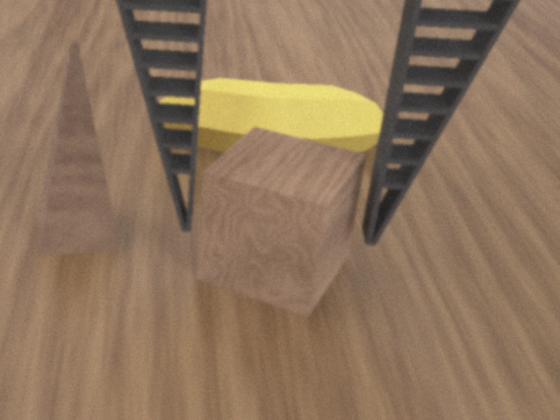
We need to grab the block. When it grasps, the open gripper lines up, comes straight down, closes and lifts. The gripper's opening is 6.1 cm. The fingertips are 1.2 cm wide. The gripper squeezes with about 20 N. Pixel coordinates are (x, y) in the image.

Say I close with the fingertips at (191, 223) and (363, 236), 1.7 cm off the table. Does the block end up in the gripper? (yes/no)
yes
